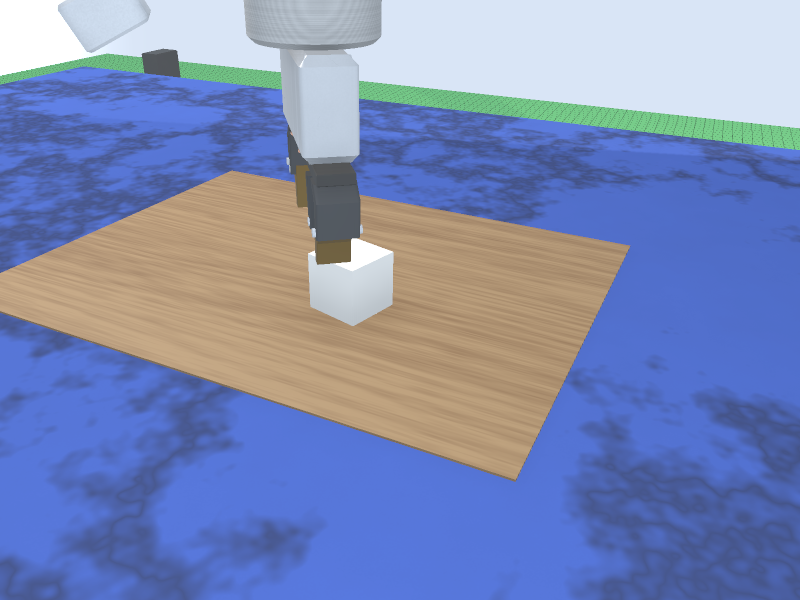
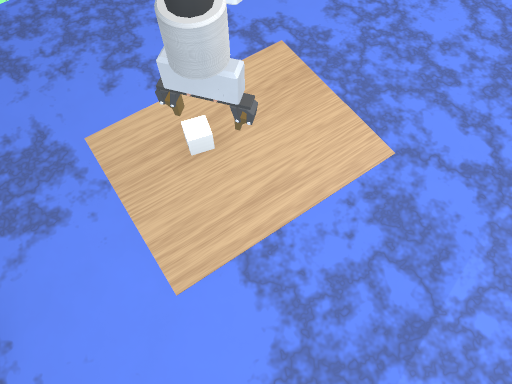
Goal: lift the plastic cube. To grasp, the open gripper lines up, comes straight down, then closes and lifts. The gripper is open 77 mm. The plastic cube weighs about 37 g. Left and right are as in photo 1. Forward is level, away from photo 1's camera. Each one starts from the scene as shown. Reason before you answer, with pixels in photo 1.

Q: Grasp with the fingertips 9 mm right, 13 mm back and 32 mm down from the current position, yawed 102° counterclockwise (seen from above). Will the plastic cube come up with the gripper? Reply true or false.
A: Open fingertips: [273, 302] and [396, 277]
Their height above the table: 12 mm
Way in: clear.
The fingers overlap it by 23 mm from their tips.
Width at the pads: 41 mm
Once gripped, the pads press on it about 5° from head-on.
Weight: about 37 g
Center of mass: [351, 279], 2 mm horizontally from the middle of where it's gripped
The pads can hold that.
Answer: true

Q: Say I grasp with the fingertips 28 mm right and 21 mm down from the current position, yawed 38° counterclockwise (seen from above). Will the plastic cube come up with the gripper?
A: Open fingertips: [322, 247] and [421, 283]
Their height above the table: 22 mm
Way in: clear.
The fingers overlap it by 12 mm from their tips.
Width at the pads: 34 mm
Once gripped, the pads press on it head-on.
Weight: about 37 g
Center of mass: [351, 279], 14 mm horizontally from the middle of where it's gripped
The pads can hold that.
Answer: Yes.
